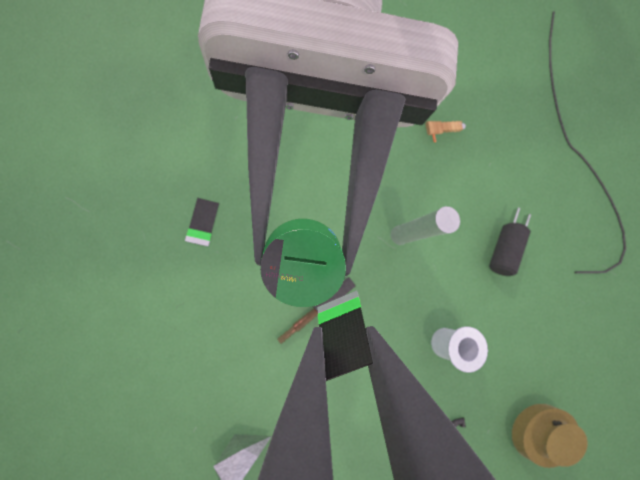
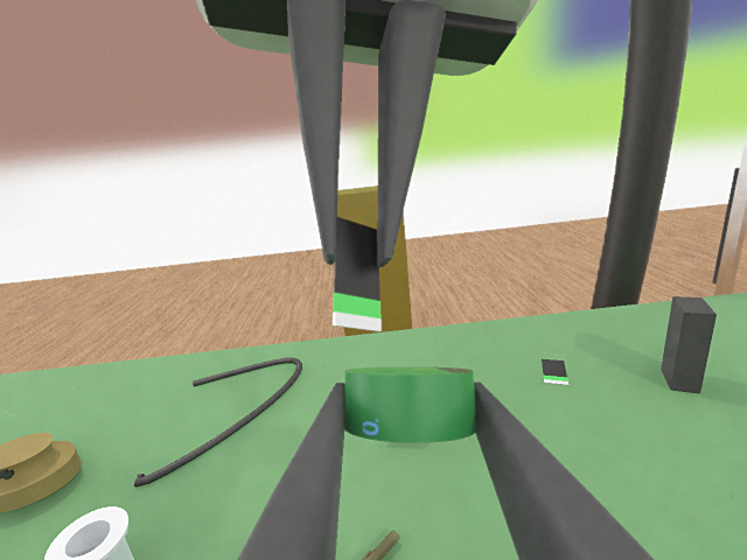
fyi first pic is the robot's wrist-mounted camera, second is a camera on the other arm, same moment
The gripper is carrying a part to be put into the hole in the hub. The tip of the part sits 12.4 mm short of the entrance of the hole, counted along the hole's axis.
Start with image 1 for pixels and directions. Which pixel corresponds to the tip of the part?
[337, 299]
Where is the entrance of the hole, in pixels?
[305, 261]
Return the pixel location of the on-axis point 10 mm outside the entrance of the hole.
[305, 271]
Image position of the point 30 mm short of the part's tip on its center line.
[345, 357]
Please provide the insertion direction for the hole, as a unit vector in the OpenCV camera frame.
[-0.04, -0.34, 0.94]
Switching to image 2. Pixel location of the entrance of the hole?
[408, 370]
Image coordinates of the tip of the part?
[358, 328]
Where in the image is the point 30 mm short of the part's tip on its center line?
[357, 240]
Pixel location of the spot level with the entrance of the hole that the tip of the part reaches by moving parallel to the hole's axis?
[358, 369]
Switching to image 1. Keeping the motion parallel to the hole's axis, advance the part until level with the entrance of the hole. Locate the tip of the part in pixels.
[334, 285]
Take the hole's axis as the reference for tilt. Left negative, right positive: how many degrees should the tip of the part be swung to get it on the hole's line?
-2°
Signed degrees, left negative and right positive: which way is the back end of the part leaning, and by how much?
-2°
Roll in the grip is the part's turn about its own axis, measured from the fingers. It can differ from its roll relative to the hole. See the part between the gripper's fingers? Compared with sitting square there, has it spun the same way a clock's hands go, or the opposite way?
It has spun the opposite way to a clock's hands, by 28°.
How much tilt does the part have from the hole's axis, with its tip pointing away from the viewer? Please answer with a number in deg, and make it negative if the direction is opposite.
-8
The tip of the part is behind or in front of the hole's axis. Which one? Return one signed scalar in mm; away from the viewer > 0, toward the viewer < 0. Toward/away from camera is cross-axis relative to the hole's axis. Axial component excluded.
13.5
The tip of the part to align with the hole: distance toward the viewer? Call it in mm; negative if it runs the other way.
13.5
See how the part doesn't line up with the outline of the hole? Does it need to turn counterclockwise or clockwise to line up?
clockwise
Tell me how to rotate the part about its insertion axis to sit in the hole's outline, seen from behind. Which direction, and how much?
Clockwise, 37 degrees
